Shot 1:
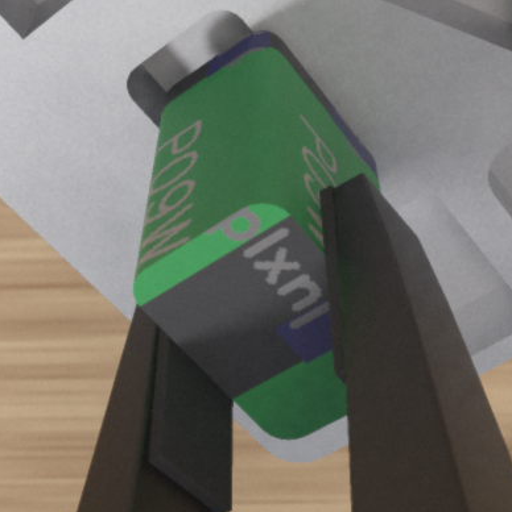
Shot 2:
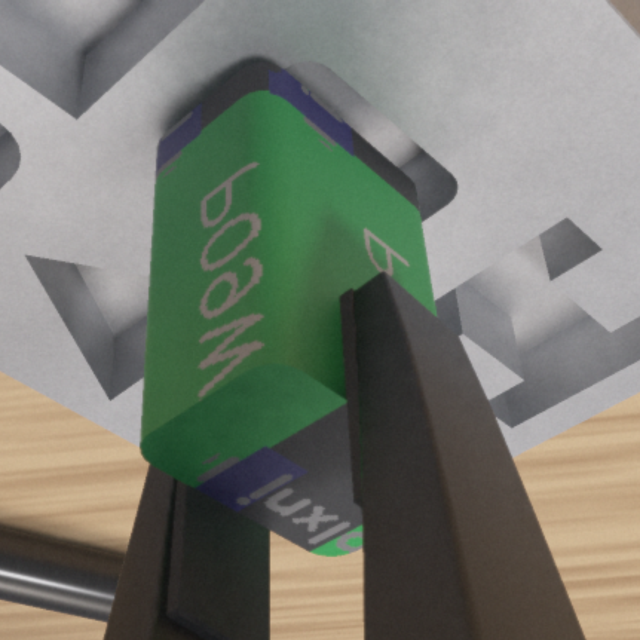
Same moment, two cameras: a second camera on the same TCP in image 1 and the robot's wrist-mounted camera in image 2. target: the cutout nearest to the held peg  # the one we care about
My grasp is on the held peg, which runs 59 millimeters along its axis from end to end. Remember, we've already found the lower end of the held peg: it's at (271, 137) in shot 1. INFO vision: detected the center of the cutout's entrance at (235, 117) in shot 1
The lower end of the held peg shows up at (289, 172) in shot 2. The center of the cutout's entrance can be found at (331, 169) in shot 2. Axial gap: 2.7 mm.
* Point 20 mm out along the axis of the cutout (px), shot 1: (234, 169)
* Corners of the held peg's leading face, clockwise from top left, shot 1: (153, 99), (266, 20), (385, 173), (276, 239)
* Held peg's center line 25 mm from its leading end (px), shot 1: (273, 206)
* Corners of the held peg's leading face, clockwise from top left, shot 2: (144, 150), (263, 50), (428, 193), (310, 273)
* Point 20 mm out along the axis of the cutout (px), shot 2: (338, 254)
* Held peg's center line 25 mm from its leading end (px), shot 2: (295, 282)
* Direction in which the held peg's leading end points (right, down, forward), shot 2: [-0.01, -0.75, 0.66]
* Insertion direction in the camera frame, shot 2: [0.00, -0.75, 0.66]
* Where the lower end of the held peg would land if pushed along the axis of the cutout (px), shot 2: (288, 161)
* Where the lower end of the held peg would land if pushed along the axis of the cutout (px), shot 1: (271, 130)
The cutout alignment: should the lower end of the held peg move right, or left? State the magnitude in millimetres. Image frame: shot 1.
6.8 mm left
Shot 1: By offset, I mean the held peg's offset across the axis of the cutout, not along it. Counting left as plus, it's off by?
-6.8 mm
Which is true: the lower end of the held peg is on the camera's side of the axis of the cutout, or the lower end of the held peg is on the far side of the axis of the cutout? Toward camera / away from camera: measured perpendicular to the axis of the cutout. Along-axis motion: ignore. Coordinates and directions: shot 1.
Far side
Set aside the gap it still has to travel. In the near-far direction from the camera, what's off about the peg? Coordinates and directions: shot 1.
It's too far from the camera.
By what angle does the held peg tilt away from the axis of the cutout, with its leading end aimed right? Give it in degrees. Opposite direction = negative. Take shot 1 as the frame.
0
